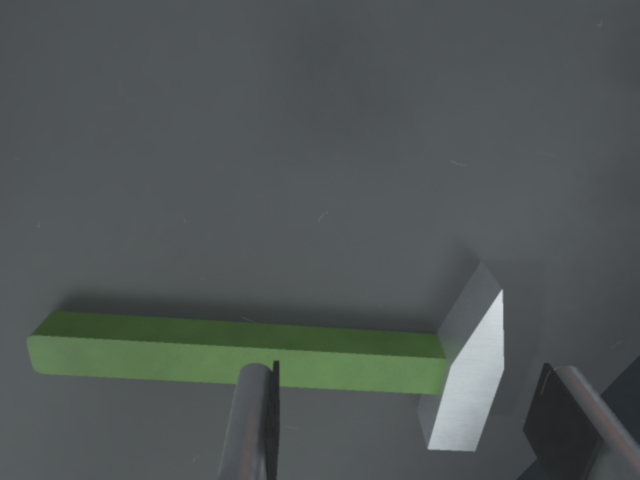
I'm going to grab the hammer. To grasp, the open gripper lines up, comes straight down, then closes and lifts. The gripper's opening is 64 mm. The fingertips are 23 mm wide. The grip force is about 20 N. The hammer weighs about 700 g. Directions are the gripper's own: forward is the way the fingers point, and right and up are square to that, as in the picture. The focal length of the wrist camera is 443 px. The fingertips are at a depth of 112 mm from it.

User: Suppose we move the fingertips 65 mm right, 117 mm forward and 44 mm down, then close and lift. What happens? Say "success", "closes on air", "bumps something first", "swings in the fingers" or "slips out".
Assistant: swings in the fingers

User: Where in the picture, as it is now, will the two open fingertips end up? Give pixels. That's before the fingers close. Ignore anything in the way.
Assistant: (415, 293) and (533, 295)

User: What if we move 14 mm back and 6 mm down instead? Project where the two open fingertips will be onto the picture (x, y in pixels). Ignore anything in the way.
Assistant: (276, 459) and (552, 460)

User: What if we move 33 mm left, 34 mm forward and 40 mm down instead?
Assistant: (193, 409) and (372, 410)

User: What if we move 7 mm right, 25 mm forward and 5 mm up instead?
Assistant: (308, 319) and (520, 322)

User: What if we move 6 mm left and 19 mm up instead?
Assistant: (254, 334) and (527, 337)
